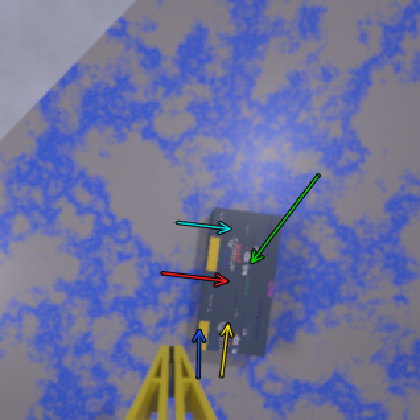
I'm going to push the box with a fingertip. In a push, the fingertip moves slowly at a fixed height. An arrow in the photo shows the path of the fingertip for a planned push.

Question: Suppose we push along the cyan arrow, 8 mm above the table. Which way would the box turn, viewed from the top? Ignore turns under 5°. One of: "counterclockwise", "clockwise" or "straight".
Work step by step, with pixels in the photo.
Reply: The push goes from (177, 222) to (229, 229).
In the photo, it goes mostly right.
The center of mass is at (236, 282).
The push's line passes above the center of mass.
Pushing right, above the center of mass, turns it clockwise.
Answer: clockwise
